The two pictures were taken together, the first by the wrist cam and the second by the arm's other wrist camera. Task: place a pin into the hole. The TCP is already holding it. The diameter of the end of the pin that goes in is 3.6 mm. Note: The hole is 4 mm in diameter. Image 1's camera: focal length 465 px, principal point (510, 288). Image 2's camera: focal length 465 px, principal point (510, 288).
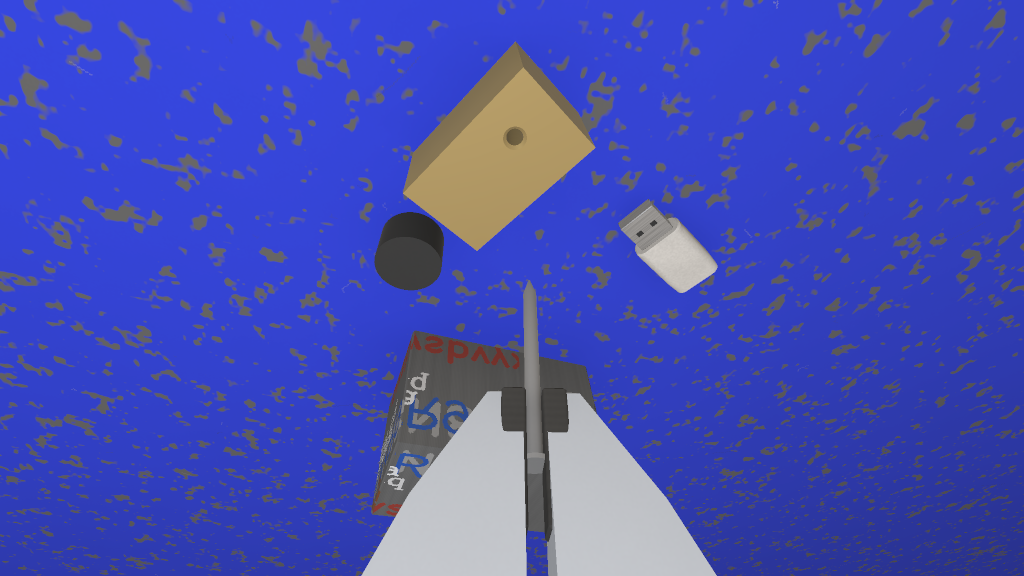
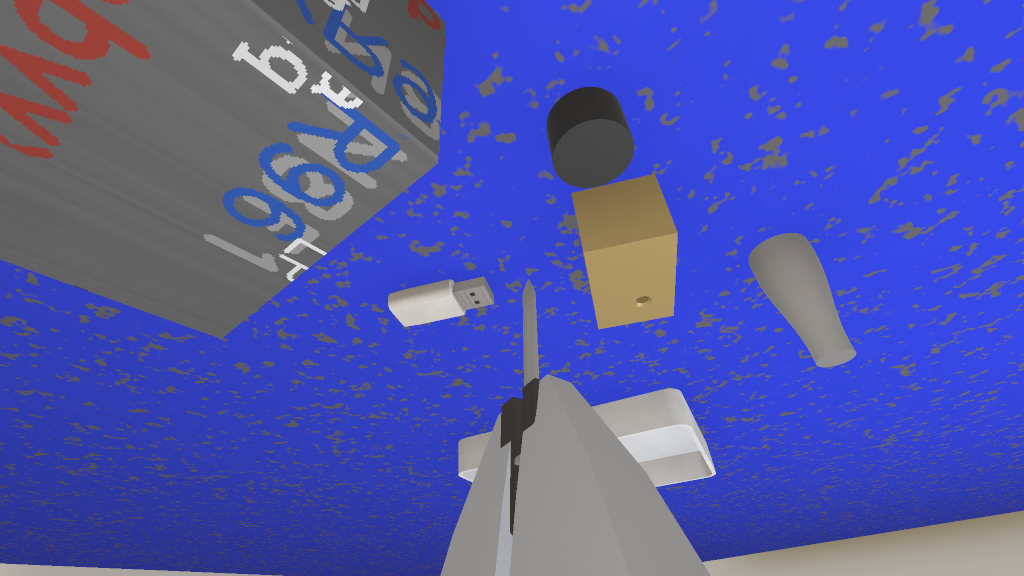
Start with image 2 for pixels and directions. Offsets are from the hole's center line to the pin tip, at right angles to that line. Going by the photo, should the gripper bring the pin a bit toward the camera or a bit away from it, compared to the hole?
A bit away from the camera, 25.2 mm.
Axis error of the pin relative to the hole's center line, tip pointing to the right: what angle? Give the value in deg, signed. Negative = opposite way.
2
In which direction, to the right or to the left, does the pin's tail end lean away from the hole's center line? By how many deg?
2° left
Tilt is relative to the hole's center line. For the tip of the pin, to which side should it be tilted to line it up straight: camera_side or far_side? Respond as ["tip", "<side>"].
["tip", "camera_side"]
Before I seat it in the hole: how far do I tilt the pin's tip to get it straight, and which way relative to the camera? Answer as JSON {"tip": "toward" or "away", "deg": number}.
{"tip": "toward", "deg": 7}
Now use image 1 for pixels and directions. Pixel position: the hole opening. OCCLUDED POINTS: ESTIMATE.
(515, 138)
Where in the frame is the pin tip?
(529, 280)
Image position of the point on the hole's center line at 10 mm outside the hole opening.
(518, 156)
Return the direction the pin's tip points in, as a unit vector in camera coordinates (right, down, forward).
[0.01, -0.72, 0.70]
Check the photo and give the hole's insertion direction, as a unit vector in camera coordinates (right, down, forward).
[-0.06, -0.63, 0.77]
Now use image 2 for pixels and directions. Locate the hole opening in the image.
(642, 301)
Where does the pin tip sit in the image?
(528, 279)
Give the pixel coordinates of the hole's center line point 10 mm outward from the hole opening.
(650, 328)
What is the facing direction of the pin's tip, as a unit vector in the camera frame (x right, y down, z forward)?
[0.01, -0.72, 0.70]
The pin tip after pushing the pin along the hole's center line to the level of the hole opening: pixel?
(527, 273)
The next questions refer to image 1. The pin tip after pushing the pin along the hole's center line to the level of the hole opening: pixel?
(528, 275)
